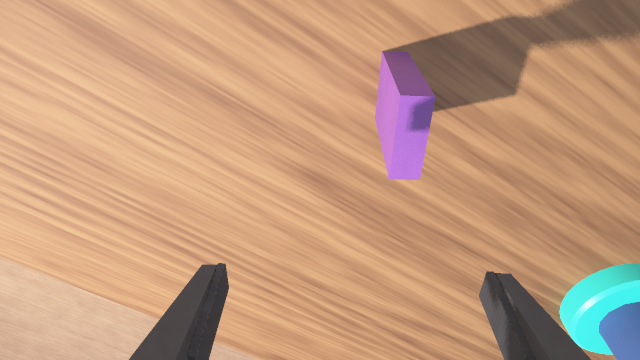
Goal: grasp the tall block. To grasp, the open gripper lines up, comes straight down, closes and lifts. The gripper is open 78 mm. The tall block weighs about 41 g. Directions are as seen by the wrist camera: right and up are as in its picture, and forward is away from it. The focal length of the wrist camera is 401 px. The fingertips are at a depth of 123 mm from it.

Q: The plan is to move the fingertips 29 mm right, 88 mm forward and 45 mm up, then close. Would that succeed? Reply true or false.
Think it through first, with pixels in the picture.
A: Open fingertips: [321, 151] and [469, 155]
Their height above the table: 49 mm
Way in: clear.
The fingers overlap it by 23 mm from their tips.
Width at the pads: 14 mm
Once gripped, the pads press on it head-on.
Weight: about 41 g
Center of mass: [399, 109], 19 mm horizontally from the middle of where it's gripped
The pads can hold that.
Answer: true

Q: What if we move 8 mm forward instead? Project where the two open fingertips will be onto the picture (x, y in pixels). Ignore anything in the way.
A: [233, 269] and [471, 276]

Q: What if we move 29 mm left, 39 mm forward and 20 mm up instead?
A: [177, 203] and [370, 208]
